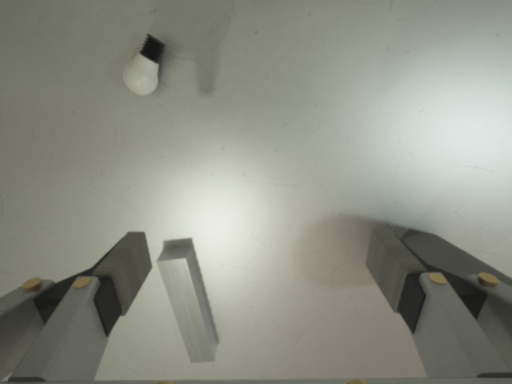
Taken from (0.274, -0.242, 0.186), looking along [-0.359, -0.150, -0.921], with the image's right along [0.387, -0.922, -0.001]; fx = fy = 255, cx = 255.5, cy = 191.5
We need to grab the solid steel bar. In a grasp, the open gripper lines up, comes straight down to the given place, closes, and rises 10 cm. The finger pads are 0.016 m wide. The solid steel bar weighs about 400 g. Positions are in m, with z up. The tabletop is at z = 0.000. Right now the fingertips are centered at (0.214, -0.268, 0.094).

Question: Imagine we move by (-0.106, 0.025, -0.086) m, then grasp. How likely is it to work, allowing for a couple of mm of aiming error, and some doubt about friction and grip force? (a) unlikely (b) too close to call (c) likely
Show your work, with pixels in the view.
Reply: Open fingertips: (130, 275) and (237, 273)
Their height above the table: 0.008 m
Way in: clear.
The fingers overlap it by 0.008 m from their tips.
Width at the pads: 0.025 m
Once gripped, the pads press on it head-on.
Weight: about 400 g
Center of mass: (190, 309), 0.041 m horizontally from the middle of where it's gripped
The pads can hold that.
Answer: c
